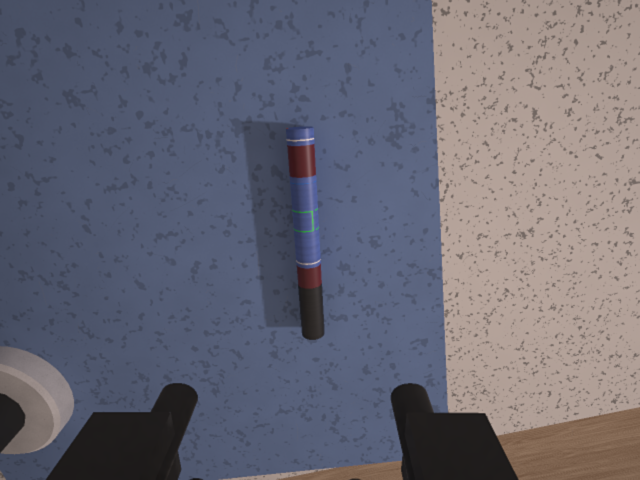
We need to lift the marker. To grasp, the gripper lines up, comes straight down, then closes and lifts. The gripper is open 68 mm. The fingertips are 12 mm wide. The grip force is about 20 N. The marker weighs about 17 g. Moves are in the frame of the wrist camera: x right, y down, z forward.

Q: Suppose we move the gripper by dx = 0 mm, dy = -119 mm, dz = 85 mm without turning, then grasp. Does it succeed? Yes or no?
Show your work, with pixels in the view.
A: Open fingertips: (246, 129) and (363, 129)
Their height above the table: 7 mm
Way in: clear.
The fingers overlap it by 9 mm from their tips.
Width at the pads: 15 mm
Once gripped, the pads press on it head-on.
Weight: about 17 g
Center of mass: (307, 241), 68 mm horizontally from the middle of where it's gripped
The pads can hold that.
Answer: Yes

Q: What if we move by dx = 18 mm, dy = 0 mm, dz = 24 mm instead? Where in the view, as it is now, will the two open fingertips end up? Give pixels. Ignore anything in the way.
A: (258, 372) and (421, 372)

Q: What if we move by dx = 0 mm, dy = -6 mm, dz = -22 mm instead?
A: (174, 406) and (403, 407)

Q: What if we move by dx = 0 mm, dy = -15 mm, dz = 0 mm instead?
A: (198, 352) and (390, 352)
